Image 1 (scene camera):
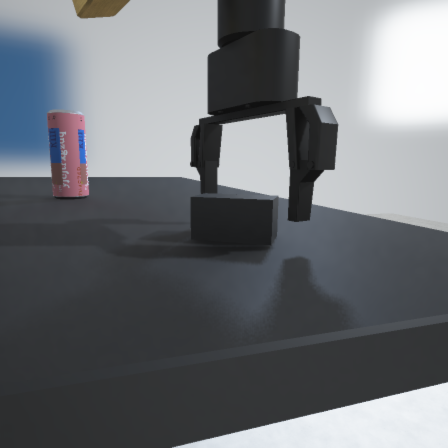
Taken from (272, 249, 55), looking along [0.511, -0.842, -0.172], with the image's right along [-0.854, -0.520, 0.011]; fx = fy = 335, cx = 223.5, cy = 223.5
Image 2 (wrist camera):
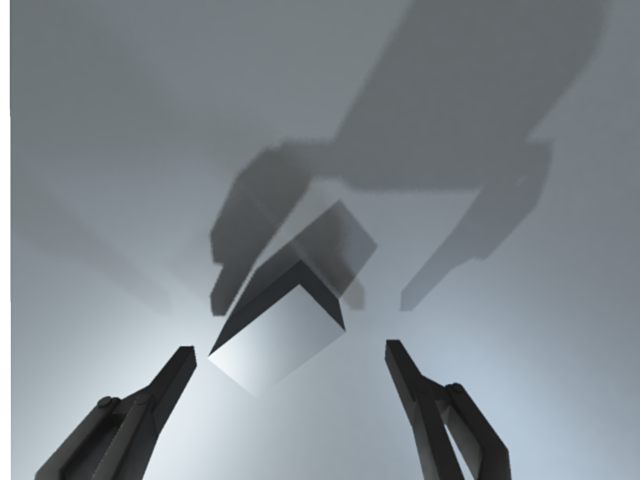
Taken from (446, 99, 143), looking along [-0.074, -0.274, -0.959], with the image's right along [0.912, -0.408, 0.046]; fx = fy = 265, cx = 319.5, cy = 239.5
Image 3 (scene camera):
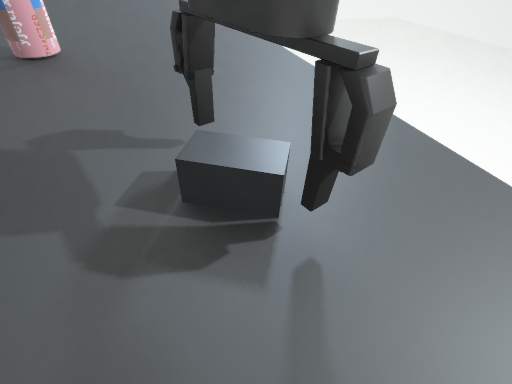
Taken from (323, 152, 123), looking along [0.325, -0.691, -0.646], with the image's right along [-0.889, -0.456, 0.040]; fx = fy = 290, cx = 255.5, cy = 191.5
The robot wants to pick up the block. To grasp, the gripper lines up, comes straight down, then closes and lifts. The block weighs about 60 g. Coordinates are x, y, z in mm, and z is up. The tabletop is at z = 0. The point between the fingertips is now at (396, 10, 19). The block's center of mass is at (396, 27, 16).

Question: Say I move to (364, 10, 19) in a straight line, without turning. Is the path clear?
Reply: Yes.
